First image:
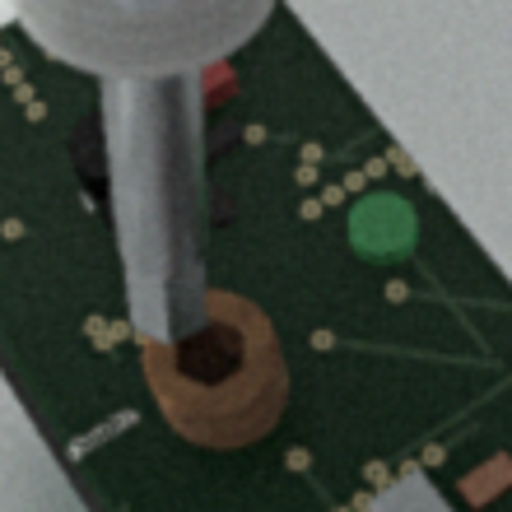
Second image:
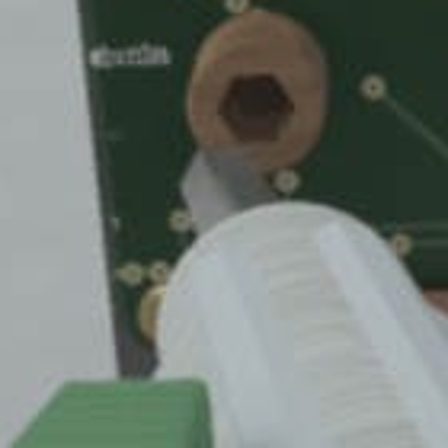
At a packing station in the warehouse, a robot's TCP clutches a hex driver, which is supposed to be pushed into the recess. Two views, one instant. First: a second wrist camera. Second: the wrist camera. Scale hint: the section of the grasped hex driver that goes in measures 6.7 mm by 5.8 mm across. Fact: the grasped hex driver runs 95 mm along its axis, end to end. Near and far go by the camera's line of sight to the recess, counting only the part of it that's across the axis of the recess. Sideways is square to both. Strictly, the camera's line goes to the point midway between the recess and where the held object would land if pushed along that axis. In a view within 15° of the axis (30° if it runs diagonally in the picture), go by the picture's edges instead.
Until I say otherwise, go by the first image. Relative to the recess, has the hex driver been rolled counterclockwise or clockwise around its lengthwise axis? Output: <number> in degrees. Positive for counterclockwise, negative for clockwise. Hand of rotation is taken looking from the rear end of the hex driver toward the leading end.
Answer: -1
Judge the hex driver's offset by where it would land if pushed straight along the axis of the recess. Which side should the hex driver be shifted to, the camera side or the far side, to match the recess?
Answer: The far side, 1.6 mm.
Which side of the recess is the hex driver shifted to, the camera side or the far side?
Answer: The camera side, 1.6 mm.
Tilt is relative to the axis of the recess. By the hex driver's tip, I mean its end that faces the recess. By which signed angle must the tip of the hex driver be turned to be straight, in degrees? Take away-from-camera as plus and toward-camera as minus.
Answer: +6°
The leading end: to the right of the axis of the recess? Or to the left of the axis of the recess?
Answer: Left
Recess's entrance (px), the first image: [209, 352]
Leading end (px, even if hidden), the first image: [169, 310]
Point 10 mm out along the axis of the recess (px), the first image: [192, 308]
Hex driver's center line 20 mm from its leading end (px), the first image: [157, 160]
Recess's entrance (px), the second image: [256, 108]
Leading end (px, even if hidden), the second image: [221, 181]
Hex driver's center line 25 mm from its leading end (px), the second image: [260, 268]
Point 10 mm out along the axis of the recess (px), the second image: [249, 145]
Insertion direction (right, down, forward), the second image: [0.03, -0.46, 0.89]
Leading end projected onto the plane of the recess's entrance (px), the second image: [233, 123]
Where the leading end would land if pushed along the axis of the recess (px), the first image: [197, 375]
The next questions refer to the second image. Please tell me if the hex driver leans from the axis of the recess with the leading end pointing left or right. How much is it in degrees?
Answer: 9 degrees left
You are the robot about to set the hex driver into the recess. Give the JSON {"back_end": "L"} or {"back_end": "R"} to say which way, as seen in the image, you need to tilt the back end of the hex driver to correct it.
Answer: {"back_end": "L"}
